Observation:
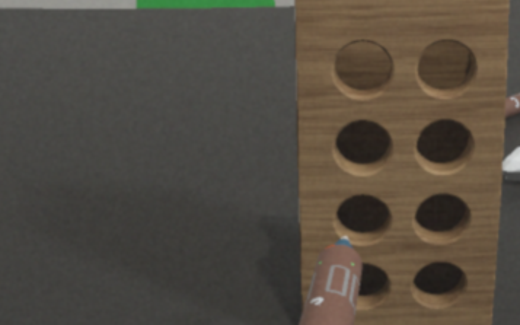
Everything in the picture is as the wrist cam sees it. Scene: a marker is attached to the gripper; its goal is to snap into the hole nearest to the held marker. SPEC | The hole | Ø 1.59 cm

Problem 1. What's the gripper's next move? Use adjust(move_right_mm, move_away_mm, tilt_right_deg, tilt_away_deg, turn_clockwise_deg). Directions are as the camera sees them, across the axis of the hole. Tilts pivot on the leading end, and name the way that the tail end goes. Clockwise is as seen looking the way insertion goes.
adjust(4.9, -0.4, 4, 2, 0)
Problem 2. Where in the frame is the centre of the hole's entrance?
[362, 220]
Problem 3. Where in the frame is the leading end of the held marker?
[345, 237]
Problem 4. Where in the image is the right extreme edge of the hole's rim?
[390, 220]
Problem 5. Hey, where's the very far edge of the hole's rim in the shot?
[362, 244]
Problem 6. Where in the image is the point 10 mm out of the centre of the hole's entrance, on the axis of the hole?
[362, 236]
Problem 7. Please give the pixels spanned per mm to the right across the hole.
3.5
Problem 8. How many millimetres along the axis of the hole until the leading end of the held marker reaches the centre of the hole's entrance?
10 mm
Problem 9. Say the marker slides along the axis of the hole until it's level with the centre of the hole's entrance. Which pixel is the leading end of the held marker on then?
[345, 221]
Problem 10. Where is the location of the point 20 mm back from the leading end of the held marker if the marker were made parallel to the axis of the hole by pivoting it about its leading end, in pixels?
[343, 273]
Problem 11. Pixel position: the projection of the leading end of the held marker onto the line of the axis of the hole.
[362, 236]
